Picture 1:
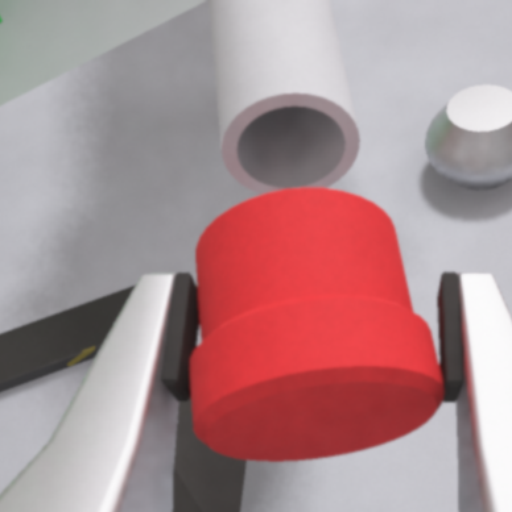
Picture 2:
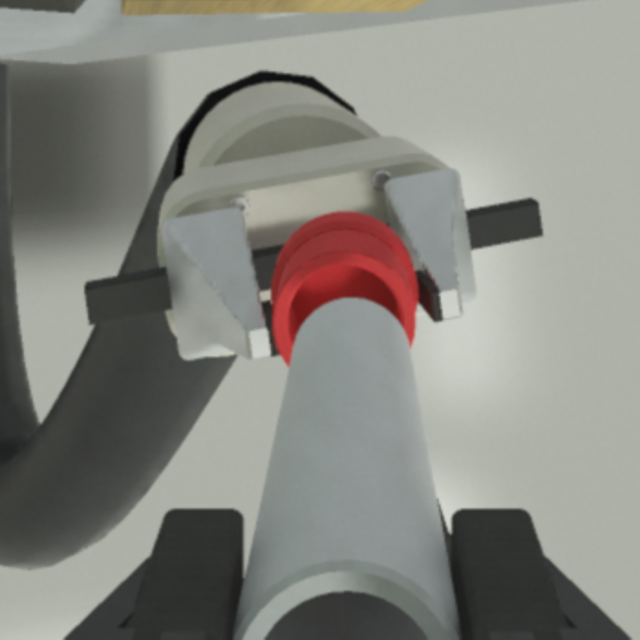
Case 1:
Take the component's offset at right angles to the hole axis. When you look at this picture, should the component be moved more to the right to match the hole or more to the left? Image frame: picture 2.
left

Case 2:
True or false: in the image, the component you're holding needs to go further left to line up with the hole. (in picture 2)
True

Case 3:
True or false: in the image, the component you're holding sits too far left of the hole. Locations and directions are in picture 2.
False

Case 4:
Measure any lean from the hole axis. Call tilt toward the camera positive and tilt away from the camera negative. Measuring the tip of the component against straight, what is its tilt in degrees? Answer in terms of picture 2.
-4°

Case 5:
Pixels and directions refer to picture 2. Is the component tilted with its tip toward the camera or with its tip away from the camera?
It's tilted 4° with its tip away from the camera.
